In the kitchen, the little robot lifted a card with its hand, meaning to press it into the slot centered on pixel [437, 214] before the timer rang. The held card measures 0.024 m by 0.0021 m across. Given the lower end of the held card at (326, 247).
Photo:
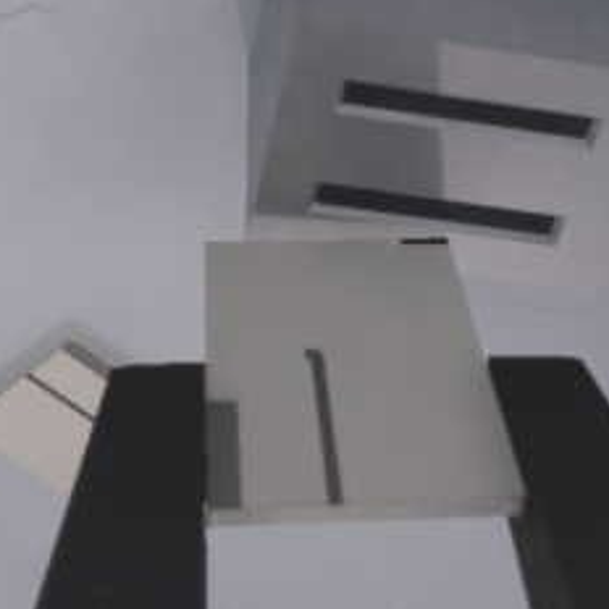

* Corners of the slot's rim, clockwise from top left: (319, 187), (558, 220), (551, 240), (314, 207)
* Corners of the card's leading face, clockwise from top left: (204, 240), (446, 236), (444, 253), (204, 257)
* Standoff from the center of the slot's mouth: 1.8 mm
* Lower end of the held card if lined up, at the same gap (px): (439, 226)
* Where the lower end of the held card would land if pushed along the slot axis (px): (325, 235)
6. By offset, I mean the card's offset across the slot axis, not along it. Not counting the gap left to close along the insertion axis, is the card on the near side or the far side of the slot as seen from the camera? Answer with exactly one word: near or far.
far
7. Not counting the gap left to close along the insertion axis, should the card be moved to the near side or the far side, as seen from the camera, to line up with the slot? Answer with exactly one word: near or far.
near
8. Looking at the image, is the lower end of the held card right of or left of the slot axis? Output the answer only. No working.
Left
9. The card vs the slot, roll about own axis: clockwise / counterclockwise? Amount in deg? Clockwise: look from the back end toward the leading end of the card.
Counterclockwise, 9°
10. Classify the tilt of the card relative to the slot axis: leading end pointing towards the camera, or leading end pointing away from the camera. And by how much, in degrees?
Away, 3°
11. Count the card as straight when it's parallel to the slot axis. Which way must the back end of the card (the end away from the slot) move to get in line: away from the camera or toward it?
Away from the camera
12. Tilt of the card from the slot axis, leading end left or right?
Left
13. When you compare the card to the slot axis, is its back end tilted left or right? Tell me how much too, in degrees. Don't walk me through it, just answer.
Right, 3°
